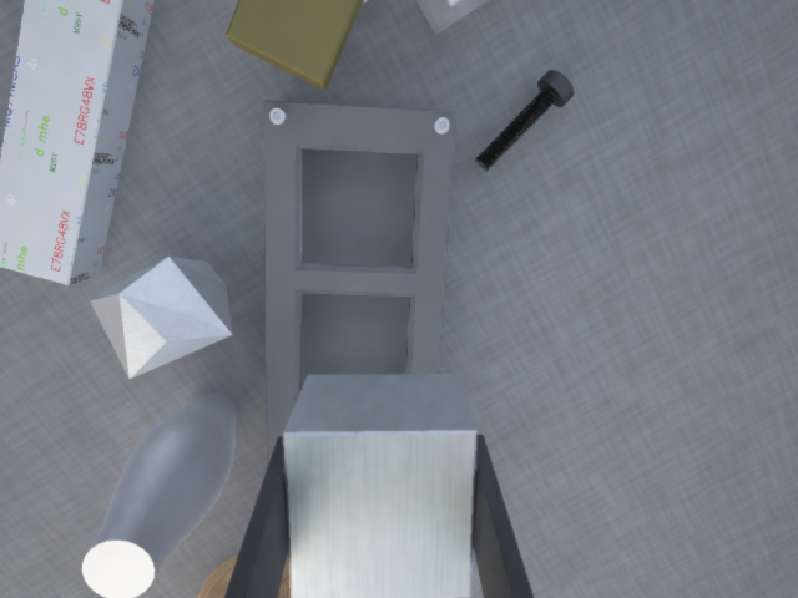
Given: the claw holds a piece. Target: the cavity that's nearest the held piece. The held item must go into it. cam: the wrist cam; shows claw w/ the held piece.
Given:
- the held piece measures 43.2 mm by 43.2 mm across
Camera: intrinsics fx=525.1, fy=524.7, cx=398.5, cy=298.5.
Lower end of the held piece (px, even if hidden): (381, 441)
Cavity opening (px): (354, 348)
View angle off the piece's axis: 26°
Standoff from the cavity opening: 66 mm
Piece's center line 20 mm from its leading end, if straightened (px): (385, 478)
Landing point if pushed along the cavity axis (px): (375, 364)
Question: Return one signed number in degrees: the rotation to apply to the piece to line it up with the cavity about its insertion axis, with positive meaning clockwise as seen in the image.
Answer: 2
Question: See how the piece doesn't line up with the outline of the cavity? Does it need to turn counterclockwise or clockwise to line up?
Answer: clockwise
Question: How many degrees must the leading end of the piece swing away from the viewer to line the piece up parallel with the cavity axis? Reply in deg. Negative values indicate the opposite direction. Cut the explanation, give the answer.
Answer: -2
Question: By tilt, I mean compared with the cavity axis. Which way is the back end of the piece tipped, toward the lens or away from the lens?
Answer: Toward the lens
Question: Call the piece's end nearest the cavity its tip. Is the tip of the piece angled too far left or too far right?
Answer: Too far right
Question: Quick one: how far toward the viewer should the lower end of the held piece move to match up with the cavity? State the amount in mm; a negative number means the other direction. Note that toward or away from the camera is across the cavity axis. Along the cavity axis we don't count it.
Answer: 7
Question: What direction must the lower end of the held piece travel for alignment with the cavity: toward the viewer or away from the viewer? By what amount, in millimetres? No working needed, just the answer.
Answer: 7 mm toward
